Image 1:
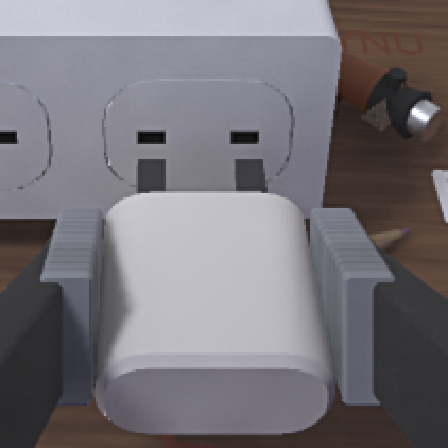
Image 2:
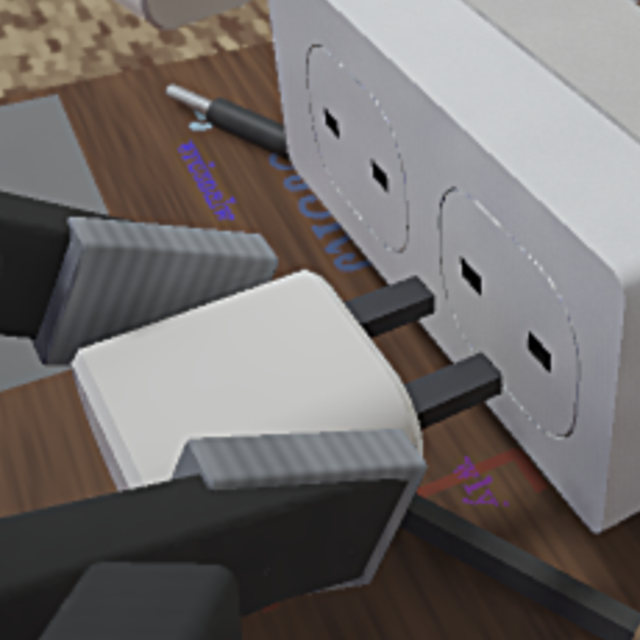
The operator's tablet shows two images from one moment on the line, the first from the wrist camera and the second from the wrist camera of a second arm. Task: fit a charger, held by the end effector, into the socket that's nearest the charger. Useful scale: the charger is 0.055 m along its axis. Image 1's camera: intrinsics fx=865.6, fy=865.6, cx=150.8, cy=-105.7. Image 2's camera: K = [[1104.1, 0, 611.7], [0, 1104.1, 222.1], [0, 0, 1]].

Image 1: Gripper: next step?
It's lined up and straight, so guide it straight in.
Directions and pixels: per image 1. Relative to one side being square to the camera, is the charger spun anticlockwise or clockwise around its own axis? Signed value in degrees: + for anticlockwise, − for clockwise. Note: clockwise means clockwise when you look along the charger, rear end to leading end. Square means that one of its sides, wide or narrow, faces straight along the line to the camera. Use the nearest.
-4
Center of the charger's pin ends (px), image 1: (199, 164)
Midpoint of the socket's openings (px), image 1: (198, 137)
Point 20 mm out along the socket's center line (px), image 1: (202, 203)
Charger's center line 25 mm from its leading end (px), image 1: (205, 256)
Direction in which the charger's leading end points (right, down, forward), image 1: [0.00, -0.47, 0.88]
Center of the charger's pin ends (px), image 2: (459, 330)
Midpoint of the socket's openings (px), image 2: (503, 312)
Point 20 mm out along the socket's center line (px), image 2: (396, 356)
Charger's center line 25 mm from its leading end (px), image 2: (316, 389)
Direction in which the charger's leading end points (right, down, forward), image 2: [0.81, -0.31, 0.50]
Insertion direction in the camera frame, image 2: [0.81, -0.31, 0.50]
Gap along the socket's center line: 8.5 mm
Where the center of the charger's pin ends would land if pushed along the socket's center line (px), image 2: (503, 312)
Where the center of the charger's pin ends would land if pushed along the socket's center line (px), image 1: (198, 137)
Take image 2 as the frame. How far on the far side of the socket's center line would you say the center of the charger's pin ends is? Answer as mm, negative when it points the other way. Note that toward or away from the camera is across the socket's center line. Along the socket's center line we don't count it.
0.0
